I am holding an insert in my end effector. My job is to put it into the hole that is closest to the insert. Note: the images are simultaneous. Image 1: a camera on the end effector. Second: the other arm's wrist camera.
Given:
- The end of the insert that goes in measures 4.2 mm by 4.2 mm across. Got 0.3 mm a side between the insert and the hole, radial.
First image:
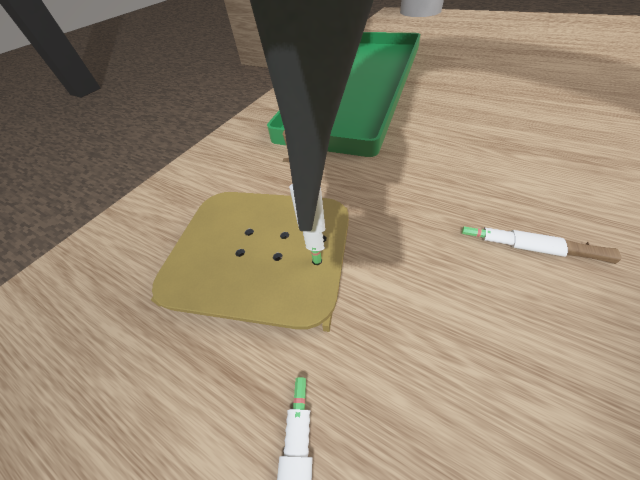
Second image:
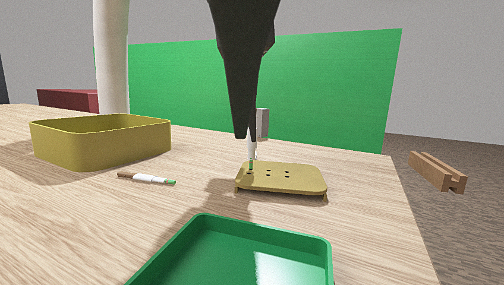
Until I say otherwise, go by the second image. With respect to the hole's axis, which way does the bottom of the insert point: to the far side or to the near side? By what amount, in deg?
0.2° to the near side
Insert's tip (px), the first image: (317, 260)
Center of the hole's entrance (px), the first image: (317, 260)
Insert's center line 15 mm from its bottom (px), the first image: (314, 242)
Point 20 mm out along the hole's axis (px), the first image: (313, 236)
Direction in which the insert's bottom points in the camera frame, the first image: [0.08, 0.63, 0.78]
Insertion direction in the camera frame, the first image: [0.08, 0.63, 0.77]
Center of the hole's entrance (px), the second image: (250, 169)
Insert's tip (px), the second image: (250, 168)
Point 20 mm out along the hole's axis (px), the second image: (251, 152)
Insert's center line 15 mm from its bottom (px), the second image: (251, 156)
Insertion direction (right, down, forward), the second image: [-0.04, 0.97, 0.22]
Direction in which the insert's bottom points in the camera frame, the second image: [-0.05, 0.98, 0.22]
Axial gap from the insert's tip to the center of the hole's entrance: 0.8 mm
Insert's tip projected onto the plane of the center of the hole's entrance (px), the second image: (250, 169)
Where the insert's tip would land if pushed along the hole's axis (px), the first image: (317, 260)
